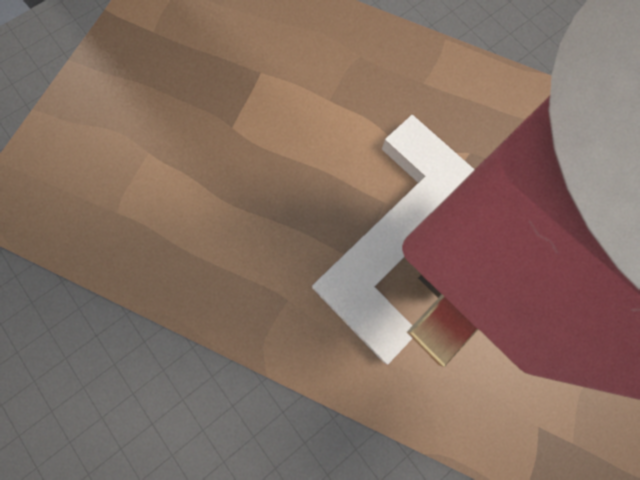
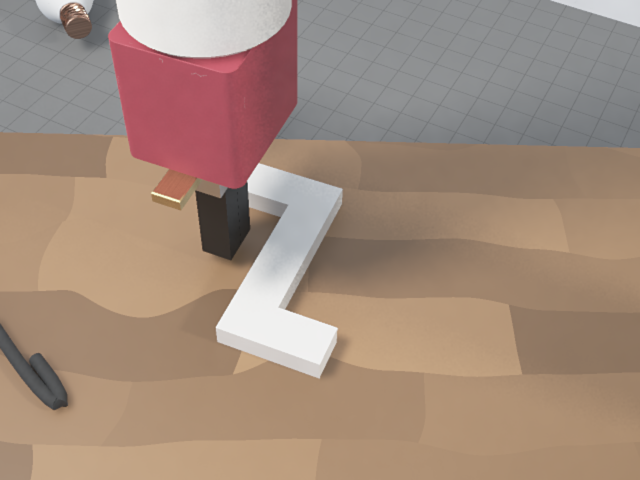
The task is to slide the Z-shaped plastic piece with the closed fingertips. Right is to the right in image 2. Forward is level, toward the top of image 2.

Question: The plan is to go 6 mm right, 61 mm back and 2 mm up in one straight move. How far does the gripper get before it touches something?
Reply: About 28 mm
